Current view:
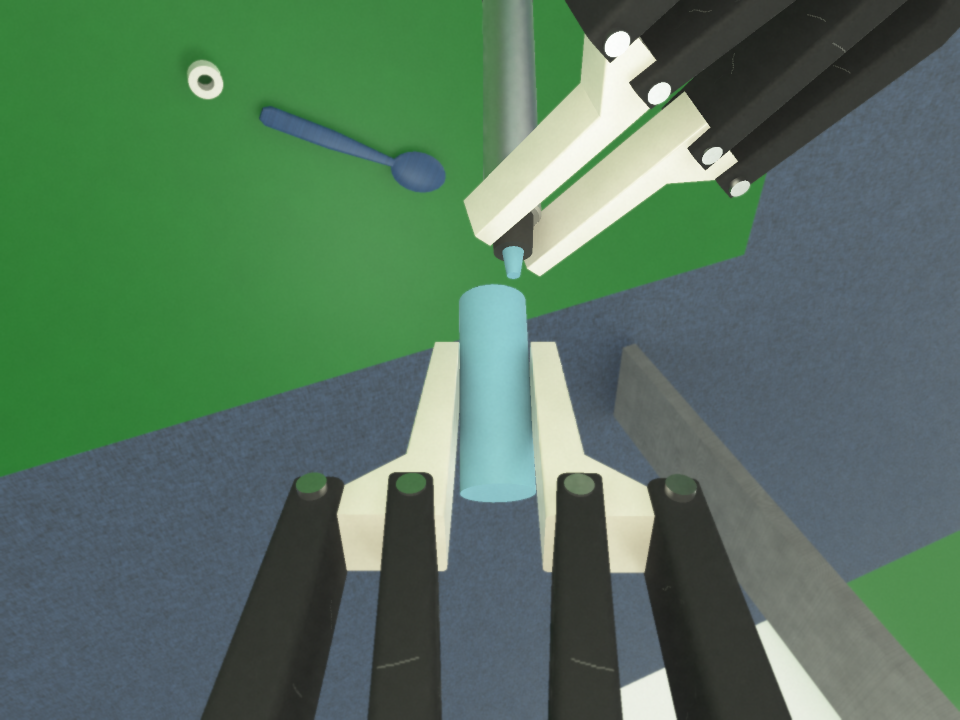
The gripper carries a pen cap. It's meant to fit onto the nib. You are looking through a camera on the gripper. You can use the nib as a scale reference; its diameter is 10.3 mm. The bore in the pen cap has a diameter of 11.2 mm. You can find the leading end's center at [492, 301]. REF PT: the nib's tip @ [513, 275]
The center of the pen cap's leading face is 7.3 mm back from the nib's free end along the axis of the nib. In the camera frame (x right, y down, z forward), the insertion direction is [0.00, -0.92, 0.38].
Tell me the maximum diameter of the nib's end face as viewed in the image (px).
13

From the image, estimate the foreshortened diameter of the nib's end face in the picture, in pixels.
7

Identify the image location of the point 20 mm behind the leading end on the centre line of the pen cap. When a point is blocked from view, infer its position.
[494, 382]

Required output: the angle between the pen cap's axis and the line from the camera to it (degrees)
59

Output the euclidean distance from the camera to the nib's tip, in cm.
15.5 cm

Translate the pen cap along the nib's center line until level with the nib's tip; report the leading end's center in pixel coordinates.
[492, 272]

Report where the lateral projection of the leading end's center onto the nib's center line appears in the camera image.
[514, 303]

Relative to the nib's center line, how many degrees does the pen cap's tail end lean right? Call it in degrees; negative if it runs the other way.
1

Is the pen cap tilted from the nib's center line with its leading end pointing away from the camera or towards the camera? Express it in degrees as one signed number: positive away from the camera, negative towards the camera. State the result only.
3

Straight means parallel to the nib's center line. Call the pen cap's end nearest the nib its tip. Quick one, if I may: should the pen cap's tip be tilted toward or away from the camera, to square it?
Toward

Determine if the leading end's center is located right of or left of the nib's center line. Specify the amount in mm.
5.0 mm left

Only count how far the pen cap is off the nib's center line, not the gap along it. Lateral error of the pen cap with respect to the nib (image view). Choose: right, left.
Left

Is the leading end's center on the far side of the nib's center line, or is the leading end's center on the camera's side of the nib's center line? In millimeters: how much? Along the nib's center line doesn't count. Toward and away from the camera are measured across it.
1.4 mm to the camera's side

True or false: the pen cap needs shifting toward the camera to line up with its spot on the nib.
False
